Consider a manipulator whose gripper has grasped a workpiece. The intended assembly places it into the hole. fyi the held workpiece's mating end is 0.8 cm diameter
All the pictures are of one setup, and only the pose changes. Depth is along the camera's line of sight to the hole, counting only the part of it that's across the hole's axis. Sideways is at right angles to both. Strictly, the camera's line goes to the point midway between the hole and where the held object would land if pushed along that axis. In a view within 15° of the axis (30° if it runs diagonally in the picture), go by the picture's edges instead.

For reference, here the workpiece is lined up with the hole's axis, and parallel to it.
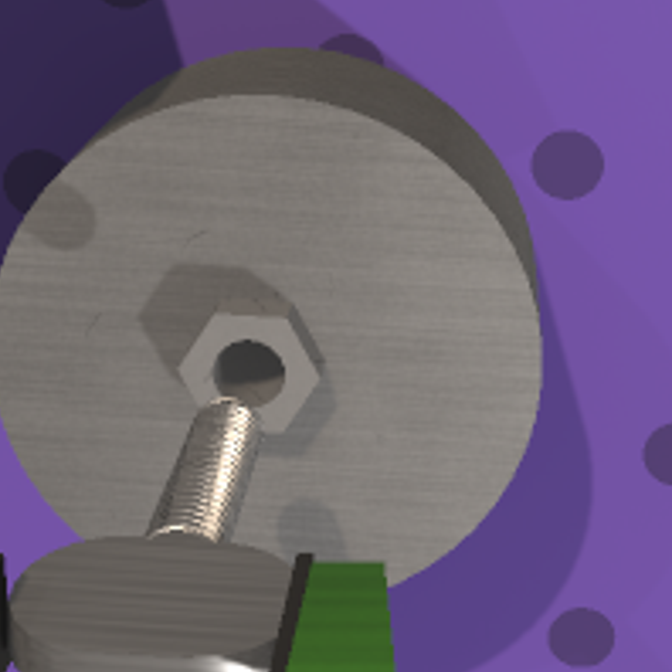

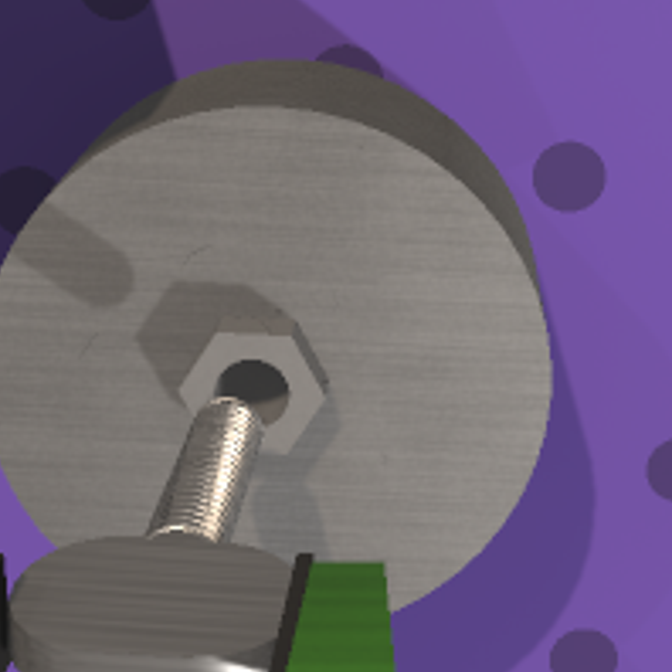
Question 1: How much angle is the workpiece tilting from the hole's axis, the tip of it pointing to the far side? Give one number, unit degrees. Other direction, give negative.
-1.3
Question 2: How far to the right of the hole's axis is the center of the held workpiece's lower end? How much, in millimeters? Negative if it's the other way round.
-1.4
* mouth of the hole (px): [251, 394]

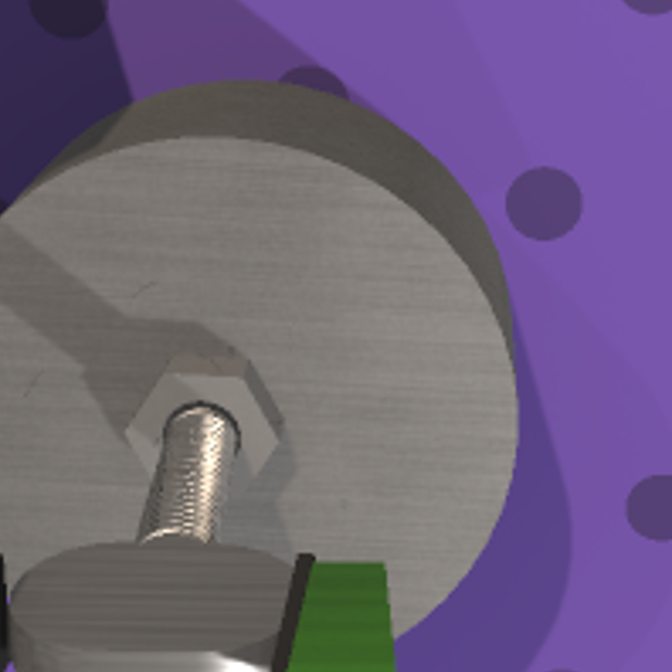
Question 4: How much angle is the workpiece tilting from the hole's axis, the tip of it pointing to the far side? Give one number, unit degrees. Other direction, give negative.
3.4
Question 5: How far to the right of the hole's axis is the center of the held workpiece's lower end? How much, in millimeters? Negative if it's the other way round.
0.1
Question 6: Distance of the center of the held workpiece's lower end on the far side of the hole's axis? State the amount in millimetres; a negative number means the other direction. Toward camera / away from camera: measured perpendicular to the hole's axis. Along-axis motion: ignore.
0.1
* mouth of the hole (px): [201, 437]

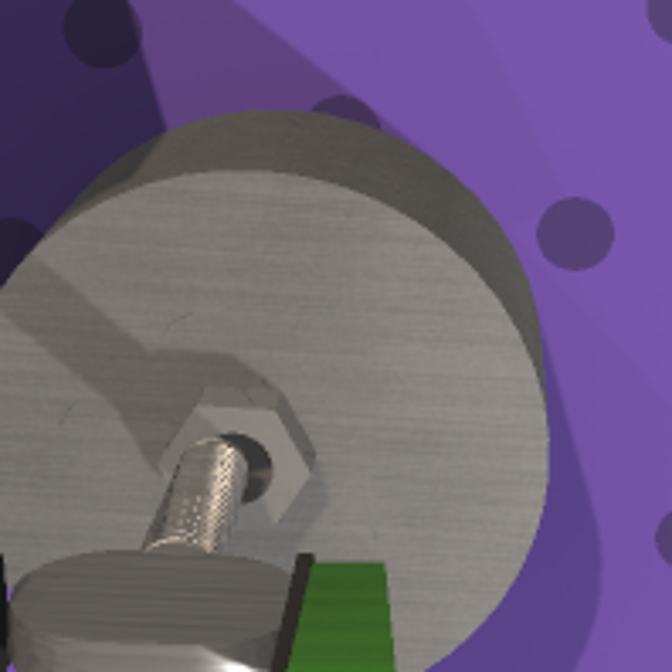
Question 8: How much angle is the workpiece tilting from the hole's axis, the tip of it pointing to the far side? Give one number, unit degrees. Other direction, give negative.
7.9
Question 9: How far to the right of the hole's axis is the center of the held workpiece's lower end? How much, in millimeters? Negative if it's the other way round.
-2.1
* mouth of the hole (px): [234, 469]

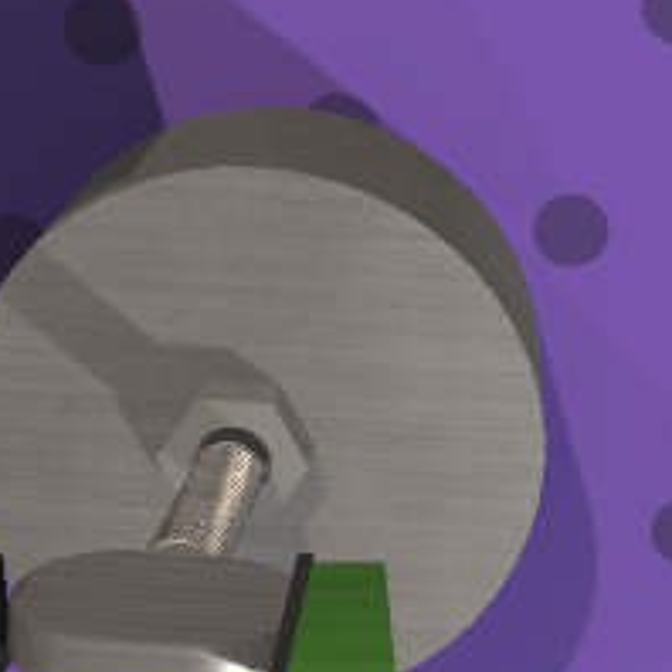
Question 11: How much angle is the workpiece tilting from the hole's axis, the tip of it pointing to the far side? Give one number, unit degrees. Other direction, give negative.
7.7
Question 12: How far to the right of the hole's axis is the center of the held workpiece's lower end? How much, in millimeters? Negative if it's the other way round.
0.1
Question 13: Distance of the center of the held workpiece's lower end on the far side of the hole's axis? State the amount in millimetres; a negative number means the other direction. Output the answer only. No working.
0.2
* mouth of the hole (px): [232, 462]

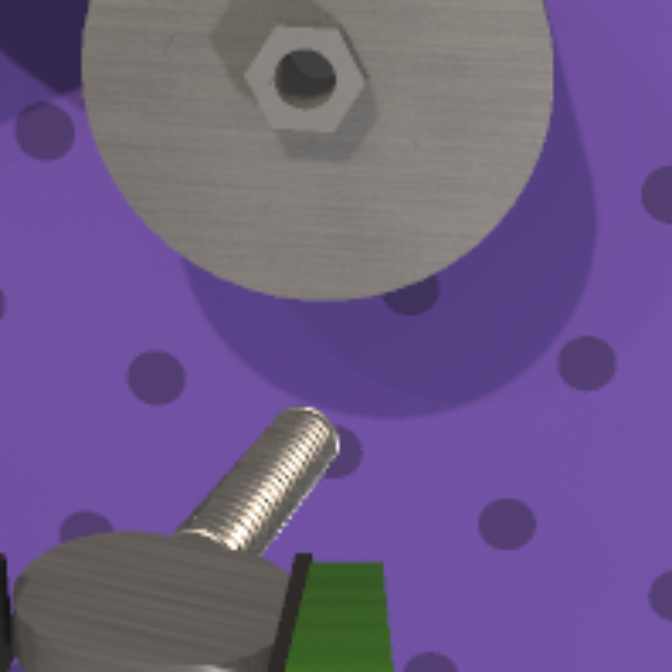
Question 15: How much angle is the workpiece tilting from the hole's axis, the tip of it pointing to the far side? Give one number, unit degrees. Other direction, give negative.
-5.4
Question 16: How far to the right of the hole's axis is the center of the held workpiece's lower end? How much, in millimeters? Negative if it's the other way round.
15.5
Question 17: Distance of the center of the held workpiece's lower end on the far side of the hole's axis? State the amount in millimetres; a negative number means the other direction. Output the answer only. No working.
23.6
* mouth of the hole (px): [304, 79]

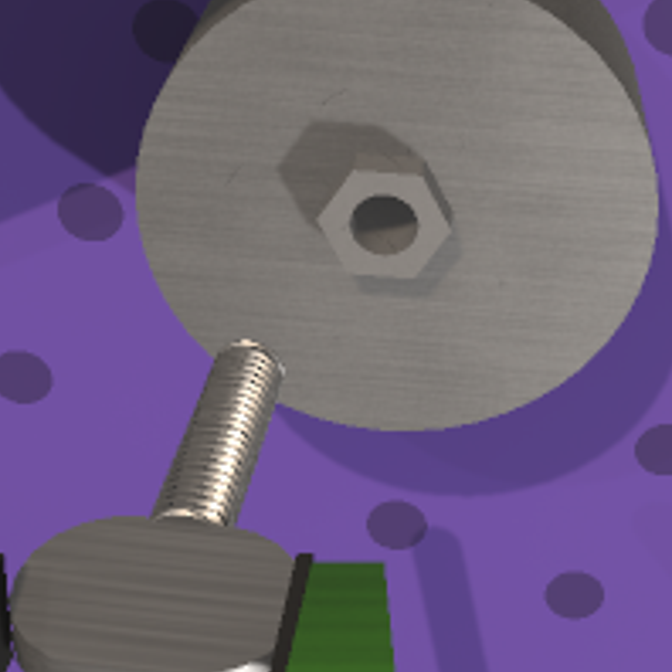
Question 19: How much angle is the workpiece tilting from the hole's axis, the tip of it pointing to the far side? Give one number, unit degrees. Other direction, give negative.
-3.0
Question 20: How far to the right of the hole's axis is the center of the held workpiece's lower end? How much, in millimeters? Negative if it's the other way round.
-11.6
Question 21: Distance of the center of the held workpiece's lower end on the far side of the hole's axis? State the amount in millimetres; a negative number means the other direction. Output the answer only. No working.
4.1
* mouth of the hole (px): [384, 225]

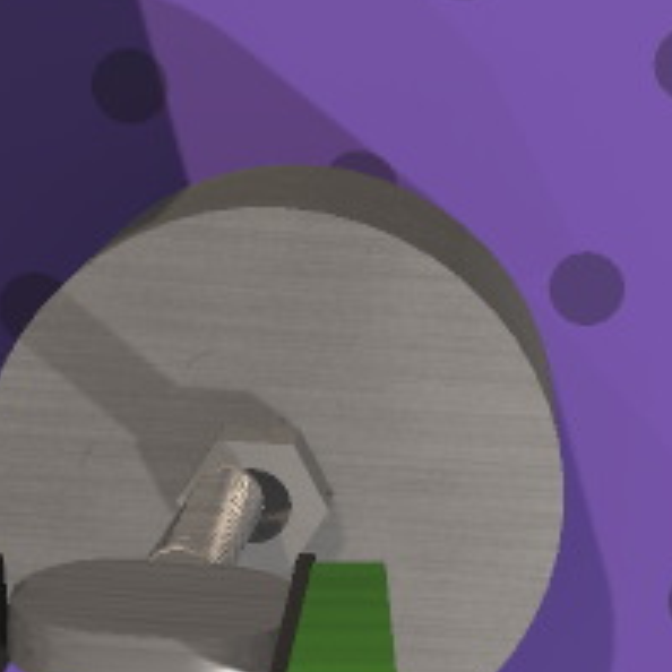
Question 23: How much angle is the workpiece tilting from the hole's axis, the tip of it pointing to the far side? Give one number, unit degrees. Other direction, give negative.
5.8
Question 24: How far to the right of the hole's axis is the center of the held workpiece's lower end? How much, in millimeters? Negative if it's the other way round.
-2.7
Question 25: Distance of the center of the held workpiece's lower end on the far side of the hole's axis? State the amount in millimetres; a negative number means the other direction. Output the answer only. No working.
-0.7
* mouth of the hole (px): [252, 506]
